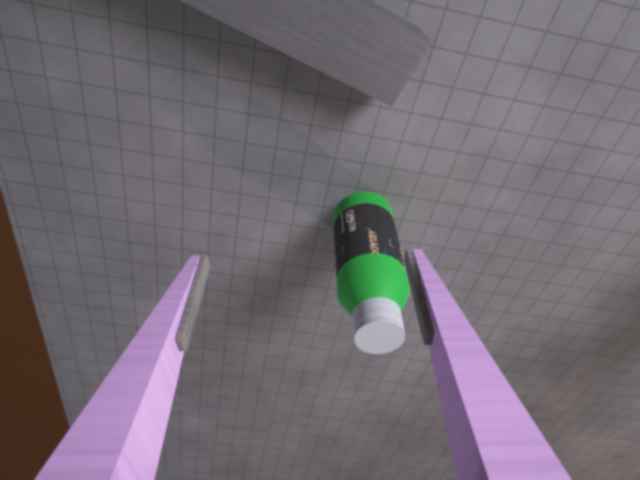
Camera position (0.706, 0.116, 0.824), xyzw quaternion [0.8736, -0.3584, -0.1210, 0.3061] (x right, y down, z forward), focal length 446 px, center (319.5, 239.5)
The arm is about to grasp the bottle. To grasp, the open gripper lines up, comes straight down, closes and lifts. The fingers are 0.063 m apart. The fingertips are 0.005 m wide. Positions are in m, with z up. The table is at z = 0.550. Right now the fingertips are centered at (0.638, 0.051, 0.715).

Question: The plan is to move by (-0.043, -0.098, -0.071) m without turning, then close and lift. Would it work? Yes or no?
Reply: Yes
